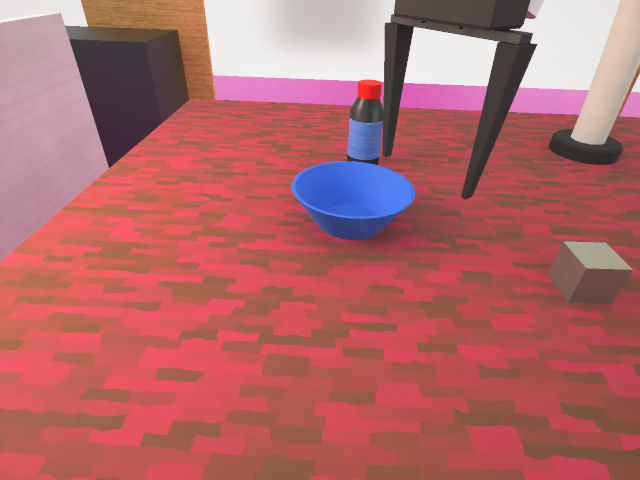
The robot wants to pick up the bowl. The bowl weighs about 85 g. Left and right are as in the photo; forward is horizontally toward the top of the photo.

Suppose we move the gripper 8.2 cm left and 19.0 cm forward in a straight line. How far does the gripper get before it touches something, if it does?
All the way
